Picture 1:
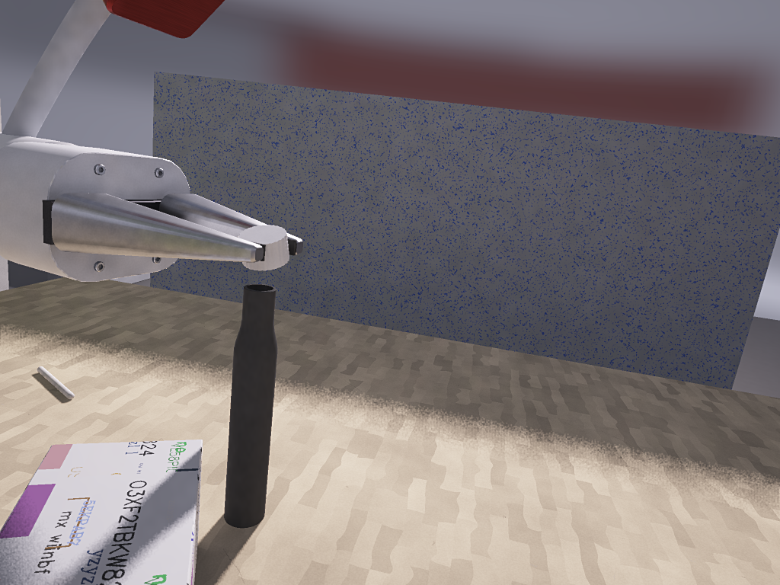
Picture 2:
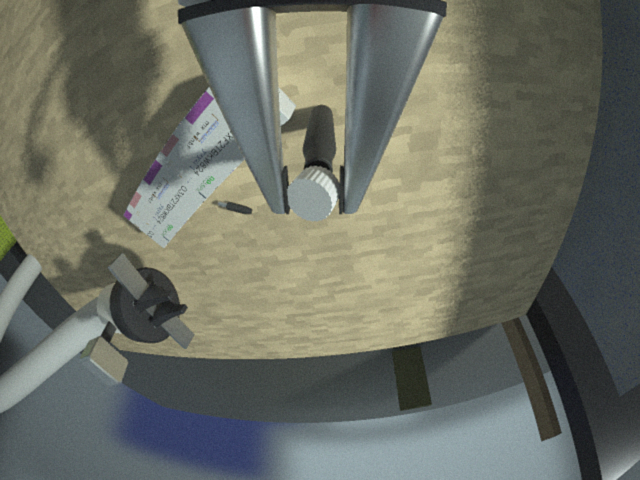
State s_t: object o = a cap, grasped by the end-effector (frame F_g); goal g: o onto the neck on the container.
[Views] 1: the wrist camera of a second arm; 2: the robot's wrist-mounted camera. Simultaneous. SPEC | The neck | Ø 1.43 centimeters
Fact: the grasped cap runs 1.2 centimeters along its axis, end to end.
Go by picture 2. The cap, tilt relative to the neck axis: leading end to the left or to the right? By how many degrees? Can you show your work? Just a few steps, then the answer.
Leading end at (318, 187)
10 mm back along its center line: (310, 198)
If it were straight, that would be at (318, 198)
The difference has a component of 7.8 px to the left
At about 2.41 px/mm, that's 7.8 / 2.41 = 3.2 mm
Its back end leans asin(3.2 / 10) = 19° that way, so its leading end points to the right
So: 19° right
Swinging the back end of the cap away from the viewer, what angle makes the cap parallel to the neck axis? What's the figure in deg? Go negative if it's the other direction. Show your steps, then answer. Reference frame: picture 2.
Leading end at (318, 187)
10 mm back along its center line: (310, 198)
If it were straight, that would be at (318, 198)
The difference has a component of 0.7 px away from the viewer
At about 2.06 px/mm, that's 0.7 / 2.06 = 0.3 mm
Its back end leans asin(0.3 / 10) = 2° that way, so its leading end points toward the viewer
So: -2
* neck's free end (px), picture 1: (260, 287)
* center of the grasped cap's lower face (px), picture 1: (266, 259)
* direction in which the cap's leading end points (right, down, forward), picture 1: [0.00, 0.86, 0.52]
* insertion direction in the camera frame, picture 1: [-0.12, 0.97, 0.23]
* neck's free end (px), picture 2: (318, 171)
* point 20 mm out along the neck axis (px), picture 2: (316, 191)
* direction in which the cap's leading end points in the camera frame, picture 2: [0.33, -0.61, 0.73]
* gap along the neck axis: 13.0 mm
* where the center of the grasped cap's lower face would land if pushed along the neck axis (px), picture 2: (319, 174)
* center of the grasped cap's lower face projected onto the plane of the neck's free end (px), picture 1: (264, 288)
